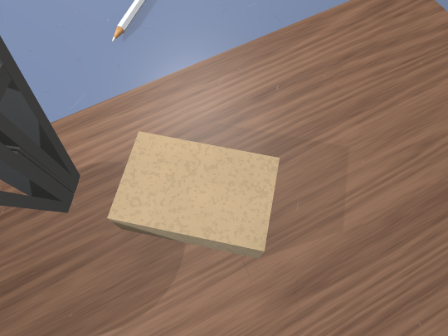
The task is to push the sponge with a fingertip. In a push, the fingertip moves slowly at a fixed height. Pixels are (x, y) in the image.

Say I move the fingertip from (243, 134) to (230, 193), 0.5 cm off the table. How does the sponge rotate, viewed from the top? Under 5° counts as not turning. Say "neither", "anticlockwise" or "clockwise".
clockwise

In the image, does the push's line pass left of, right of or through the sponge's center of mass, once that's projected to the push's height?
Right of it

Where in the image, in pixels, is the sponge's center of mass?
(198, 194)

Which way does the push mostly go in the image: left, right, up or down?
down
